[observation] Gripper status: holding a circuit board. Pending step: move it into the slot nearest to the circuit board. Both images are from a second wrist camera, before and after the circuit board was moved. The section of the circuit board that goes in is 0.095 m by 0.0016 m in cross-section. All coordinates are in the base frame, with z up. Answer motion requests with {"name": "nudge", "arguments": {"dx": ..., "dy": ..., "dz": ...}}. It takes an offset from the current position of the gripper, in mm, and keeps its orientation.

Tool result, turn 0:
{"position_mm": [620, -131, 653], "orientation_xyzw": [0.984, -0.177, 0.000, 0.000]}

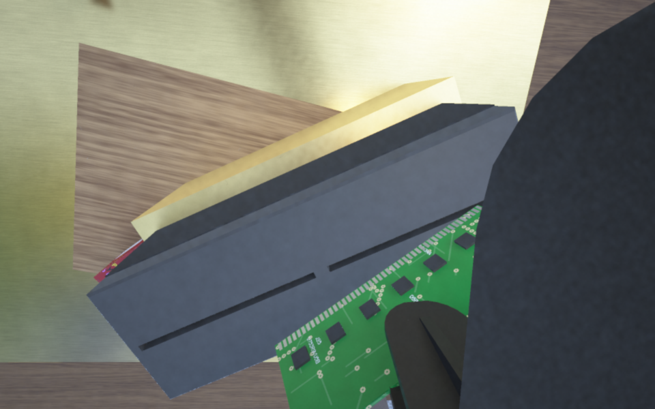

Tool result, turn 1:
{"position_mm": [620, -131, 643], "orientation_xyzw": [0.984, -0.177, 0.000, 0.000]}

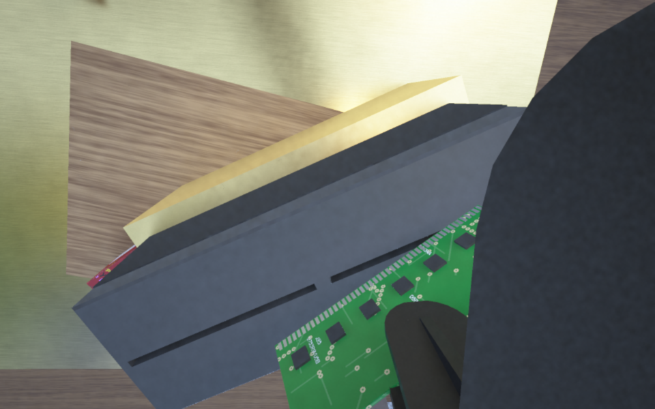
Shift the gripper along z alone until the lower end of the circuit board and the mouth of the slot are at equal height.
{"name": "nudge", "arguments": {"dx": 0, "dy": 0, "dz": -21}}
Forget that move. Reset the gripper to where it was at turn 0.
{"name": "nudge", "arguments": {"dx": 0, "dy": 0, "dz": 10}}
